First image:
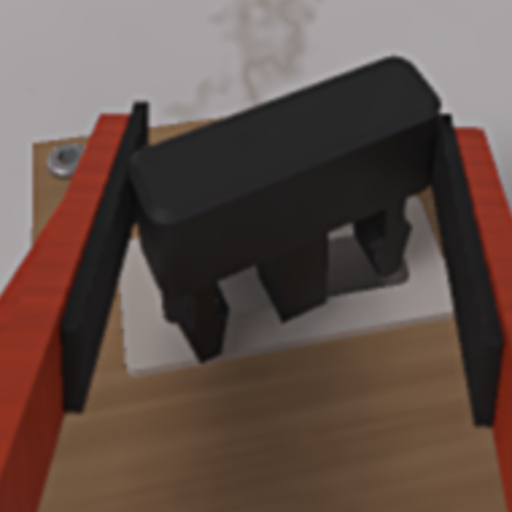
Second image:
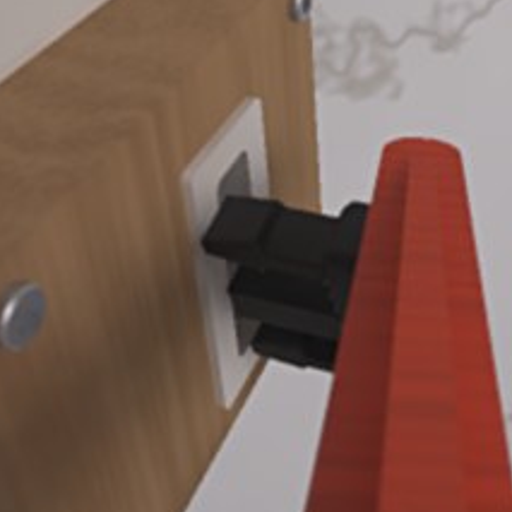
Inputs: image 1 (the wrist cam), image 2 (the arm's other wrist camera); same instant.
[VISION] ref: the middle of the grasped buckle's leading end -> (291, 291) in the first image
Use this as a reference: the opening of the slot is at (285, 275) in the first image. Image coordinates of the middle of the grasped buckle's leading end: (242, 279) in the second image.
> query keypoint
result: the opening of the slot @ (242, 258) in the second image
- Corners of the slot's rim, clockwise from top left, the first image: (157, 267), (394, 228), (413, 282), (164, 327)
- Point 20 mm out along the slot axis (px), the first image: (289, 177)
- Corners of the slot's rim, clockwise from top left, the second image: (246, 145), (265, 318), (239, 362), (215, 185)
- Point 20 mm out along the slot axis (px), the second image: (373, 287)
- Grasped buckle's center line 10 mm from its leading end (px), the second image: (306, 293)
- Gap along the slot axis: 0.17 cm
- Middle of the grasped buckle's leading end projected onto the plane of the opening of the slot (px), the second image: (231, 276)
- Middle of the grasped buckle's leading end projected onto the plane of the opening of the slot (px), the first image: (291, 298)
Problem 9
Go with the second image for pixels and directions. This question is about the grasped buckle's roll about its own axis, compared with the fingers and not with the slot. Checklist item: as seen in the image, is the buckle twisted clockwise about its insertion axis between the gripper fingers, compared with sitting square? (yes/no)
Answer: No
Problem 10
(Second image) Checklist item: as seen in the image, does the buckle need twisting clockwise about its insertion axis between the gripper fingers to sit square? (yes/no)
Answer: Yes
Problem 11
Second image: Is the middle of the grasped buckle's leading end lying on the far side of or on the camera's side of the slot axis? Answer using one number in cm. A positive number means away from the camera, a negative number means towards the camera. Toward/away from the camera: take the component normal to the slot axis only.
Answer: -0.25
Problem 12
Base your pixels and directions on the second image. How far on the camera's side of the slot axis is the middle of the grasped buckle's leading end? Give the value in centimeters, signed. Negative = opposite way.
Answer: 0.25
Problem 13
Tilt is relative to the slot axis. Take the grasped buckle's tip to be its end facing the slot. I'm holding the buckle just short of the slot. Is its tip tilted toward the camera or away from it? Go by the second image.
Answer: Away from the camera.
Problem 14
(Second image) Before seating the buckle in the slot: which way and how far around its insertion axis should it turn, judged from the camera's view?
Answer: clockwise 14°
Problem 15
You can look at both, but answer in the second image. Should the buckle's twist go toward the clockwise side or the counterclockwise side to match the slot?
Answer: clockwise
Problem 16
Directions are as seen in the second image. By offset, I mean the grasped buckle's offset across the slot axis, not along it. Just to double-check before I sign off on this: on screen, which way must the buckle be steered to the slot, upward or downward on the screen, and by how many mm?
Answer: Upward, 2.8 mm
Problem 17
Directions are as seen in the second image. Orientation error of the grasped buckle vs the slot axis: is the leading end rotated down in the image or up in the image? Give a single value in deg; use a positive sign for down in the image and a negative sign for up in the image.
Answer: 0
